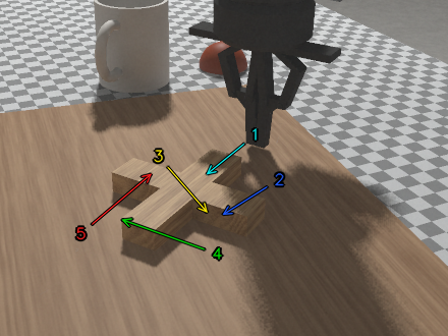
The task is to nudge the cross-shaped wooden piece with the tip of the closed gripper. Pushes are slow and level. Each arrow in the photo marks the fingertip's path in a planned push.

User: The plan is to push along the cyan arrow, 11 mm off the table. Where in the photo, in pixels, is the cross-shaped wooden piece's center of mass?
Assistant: [186, 195]

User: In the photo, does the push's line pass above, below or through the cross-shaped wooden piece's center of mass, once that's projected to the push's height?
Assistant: Through it

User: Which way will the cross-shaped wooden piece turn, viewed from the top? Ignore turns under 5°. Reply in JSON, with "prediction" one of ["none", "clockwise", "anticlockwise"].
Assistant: {"prediction": "none"}
